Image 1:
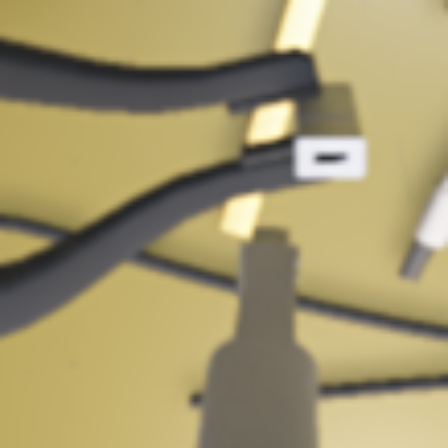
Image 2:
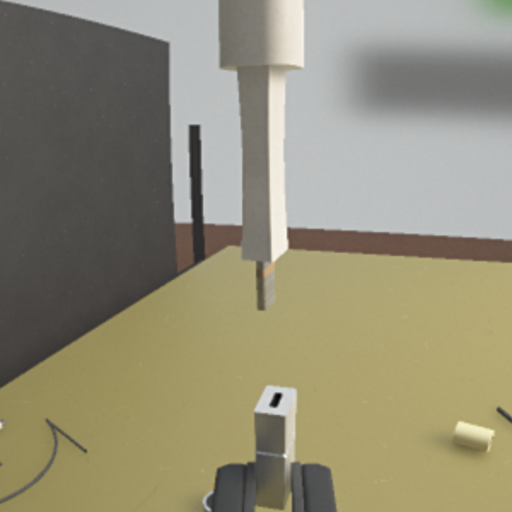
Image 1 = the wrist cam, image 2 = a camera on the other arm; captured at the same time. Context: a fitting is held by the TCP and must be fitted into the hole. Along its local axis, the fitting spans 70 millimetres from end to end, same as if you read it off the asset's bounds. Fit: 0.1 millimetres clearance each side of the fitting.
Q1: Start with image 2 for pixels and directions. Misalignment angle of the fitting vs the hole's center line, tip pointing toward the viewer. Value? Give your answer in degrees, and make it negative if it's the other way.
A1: -2
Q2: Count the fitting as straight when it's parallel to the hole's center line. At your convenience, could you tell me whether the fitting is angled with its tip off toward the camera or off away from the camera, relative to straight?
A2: Away
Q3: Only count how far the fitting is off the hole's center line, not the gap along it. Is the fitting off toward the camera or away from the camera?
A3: toward the camera
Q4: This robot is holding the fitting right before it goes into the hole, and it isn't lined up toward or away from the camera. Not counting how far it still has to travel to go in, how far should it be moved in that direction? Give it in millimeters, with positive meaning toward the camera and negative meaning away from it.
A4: -8.6 mm
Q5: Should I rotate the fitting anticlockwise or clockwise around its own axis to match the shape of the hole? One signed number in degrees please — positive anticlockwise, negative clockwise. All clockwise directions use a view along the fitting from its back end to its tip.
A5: 5
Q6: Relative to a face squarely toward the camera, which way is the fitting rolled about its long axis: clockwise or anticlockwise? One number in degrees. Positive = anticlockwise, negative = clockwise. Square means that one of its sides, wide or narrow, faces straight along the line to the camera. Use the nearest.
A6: -19
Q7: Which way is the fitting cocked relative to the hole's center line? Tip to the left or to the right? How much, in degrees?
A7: 1° right
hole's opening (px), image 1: (330, 158)
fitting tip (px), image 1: (270, 231)
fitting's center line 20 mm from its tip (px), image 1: (266, 310)
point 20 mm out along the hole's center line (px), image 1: (339, 220)
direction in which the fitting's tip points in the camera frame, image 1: [0.04, -0.26, 0.96]
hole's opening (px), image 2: (276, 399)
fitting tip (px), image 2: (266, 304)
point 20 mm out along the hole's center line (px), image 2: (277, 297)
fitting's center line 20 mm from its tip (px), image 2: (263, 169)
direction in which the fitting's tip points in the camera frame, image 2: [0.01, 0.96, 0.28]
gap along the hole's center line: 22.0 mm
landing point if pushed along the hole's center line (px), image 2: (266, 426)
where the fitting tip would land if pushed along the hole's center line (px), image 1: (269, 161)
